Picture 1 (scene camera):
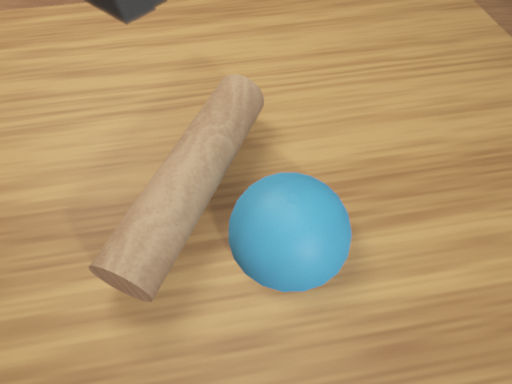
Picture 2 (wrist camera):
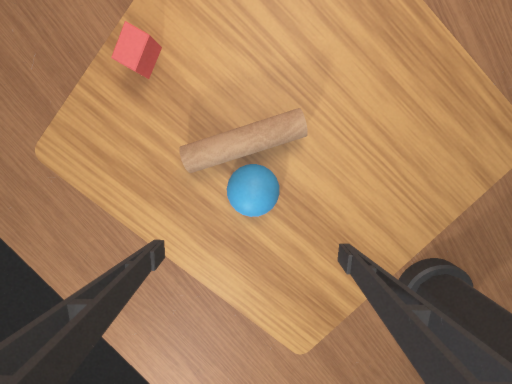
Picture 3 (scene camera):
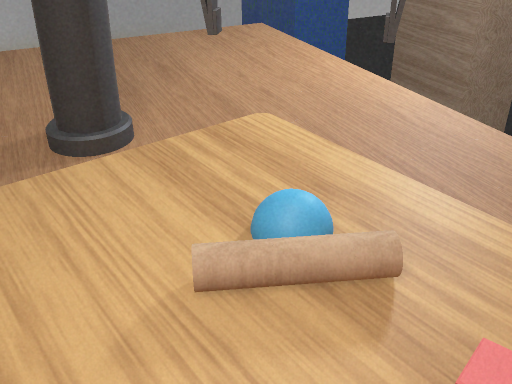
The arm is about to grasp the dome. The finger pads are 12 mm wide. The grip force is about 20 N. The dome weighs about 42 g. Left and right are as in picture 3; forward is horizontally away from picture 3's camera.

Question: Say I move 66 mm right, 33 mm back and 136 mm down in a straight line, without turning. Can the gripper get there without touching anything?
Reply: No
